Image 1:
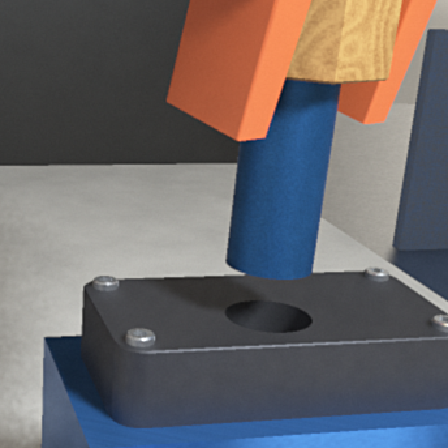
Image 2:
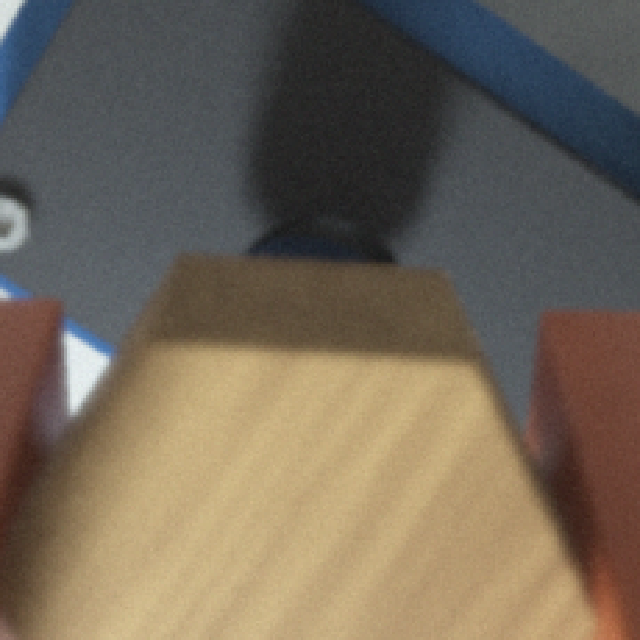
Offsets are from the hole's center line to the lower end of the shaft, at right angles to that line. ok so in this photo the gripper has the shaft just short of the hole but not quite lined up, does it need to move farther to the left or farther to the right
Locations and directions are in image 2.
farther to the right
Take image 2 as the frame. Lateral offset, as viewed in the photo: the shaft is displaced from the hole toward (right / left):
Left
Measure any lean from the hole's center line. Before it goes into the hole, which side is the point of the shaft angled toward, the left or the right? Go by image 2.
It's angled toward the left.
